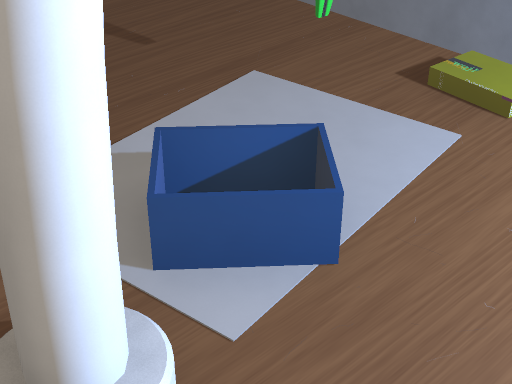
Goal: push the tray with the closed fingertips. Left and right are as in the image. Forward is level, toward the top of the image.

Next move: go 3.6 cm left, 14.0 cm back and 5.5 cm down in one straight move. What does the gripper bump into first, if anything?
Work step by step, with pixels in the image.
Path of the gripper's tip: (321, 16) to (279, 167)
Height above the table: 7.1 cm to 1.6 cm
After 14.5 cm, a finger hits the tray at (280, 124).
Answer: The tray
